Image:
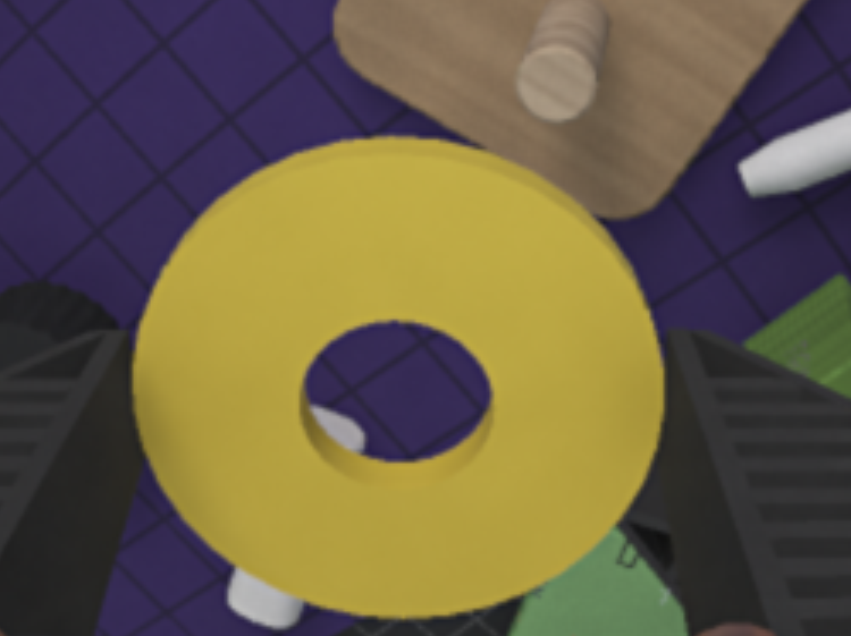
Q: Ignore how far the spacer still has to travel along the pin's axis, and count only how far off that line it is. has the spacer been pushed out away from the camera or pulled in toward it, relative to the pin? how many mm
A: pushed out away from the camera, 4 mm
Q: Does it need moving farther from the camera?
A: No.
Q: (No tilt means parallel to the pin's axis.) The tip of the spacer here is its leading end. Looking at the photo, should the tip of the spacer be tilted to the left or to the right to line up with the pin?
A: To the right.
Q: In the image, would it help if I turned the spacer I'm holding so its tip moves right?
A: Yes
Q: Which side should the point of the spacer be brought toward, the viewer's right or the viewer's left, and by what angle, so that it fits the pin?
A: The viewer's right, 8°
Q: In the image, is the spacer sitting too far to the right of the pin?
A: No
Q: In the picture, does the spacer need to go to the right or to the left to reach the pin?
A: It needs to go to the right.
